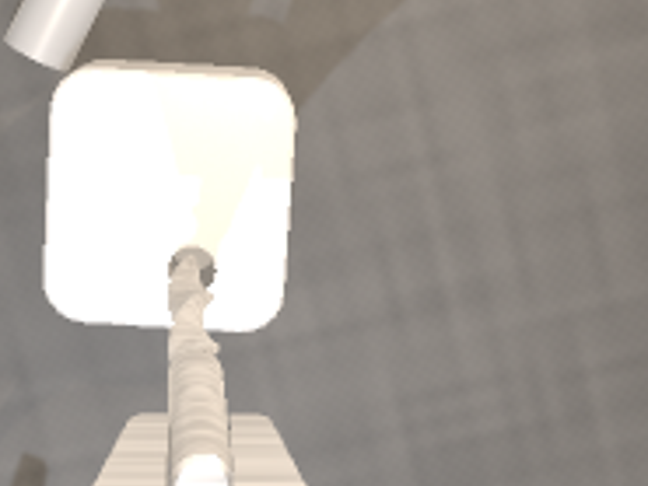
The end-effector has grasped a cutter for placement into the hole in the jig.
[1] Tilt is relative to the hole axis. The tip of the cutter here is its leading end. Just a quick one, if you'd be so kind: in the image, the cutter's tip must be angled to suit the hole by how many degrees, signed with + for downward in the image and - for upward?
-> +7°
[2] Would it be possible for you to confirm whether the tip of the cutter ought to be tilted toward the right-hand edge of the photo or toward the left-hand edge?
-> It ought to be tilted toward the right-hand edge.
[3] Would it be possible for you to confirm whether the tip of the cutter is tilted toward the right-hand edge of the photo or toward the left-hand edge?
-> It is tilted toward the left-hand edge.
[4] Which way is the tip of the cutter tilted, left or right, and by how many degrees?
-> Left, 3 degrees
